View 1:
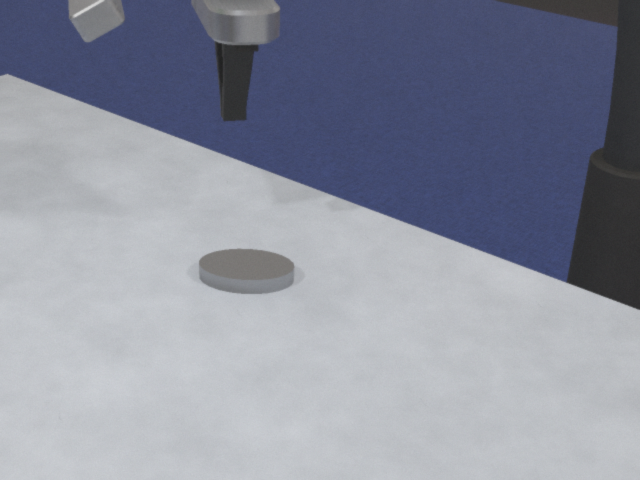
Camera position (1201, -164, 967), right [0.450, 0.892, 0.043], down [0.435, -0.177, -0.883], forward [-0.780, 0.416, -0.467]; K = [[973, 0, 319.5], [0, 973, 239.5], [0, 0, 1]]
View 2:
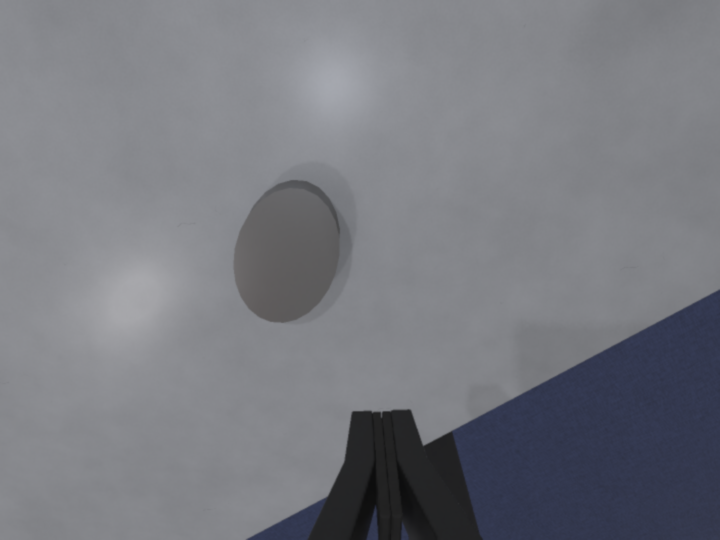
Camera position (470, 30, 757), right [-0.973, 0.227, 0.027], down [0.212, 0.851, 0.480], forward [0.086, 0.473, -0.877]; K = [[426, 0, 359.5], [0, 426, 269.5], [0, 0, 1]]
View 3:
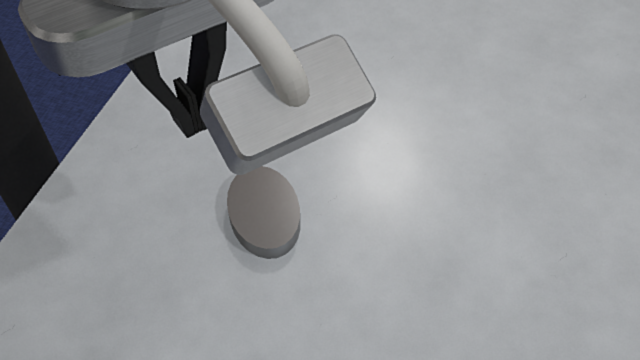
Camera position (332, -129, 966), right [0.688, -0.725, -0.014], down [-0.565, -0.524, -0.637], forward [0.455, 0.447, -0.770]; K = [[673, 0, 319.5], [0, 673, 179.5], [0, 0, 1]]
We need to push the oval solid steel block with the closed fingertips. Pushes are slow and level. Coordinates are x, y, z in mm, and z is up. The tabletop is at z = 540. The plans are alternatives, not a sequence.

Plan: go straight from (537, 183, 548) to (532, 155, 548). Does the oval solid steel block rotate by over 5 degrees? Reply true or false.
false

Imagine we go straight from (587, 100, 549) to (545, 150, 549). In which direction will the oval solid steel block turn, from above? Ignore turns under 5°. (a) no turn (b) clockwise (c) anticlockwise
c

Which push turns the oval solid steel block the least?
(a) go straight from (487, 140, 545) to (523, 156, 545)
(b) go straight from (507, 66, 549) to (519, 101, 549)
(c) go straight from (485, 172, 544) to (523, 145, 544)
(b)

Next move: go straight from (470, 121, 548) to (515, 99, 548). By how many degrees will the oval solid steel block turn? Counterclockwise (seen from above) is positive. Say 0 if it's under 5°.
33

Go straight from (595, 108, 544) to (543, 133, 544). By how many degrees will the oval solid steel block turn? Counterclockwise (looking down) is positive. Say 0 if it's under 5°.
17

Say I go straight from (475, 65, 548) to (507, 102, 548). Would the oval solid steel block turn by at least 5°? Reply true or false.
false

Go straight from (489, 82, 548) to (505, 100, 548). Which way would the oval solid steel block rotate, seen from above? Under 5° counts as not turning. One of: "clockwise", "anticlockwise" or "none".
none

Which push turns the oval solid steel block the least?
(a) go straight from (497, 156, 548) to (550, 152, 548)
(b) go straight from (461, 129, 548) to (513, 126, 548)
(b)
